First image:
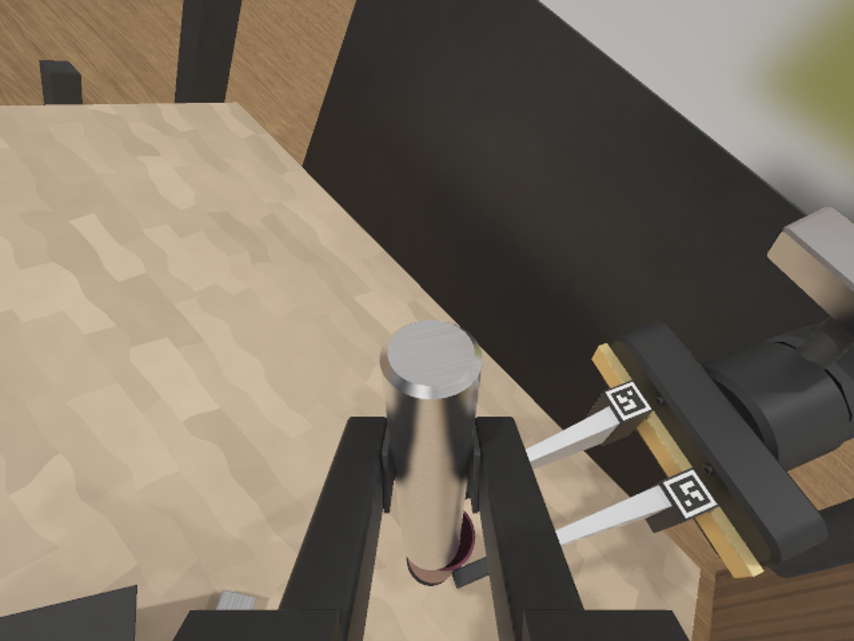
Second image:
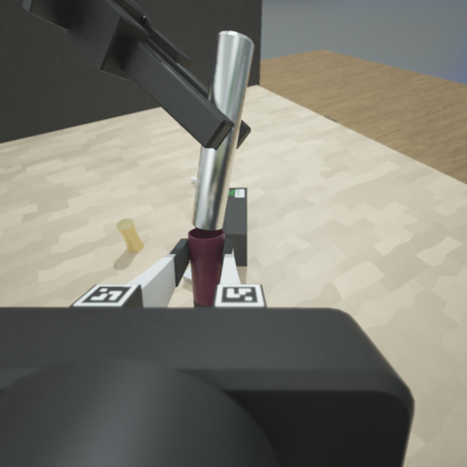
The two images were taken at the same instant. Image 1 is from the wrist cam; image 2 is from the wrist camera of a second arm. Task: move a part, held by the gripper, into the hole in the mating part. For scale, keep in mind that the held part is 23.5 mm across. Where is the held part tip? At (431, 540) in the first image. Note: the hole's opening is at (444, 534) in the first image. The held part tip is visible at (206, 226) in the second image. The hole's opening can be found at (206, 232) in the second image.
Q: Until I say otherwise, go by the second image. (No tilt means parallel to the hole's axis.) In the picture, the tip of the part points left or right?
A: left
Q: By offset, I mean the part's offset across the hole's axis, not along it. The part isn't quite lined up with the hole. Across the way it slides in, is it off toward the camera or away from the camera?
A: away
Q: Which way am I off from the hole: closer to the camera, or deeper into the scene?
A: Deeper into the scene.
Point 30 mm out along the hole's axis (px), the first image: (452, 520)
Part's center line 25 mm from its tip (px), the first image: (431, 516)
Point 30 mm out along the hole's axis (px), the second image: (204, 191)
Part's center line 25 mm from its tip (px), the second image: (211, 194)
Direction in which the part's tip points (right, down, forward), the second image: [-0.18, 0.92, 0.36]
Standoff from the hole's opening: 2 mm
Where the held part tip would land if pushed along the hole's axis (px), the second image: (206, 229)
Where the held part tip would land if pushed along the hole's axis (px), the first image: (430, 541)
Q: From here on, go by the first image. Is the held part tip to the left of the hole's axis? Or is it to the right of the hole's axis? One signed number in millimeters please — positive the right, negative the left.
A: -6
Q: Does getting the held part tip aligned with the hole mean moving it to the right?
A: Yes
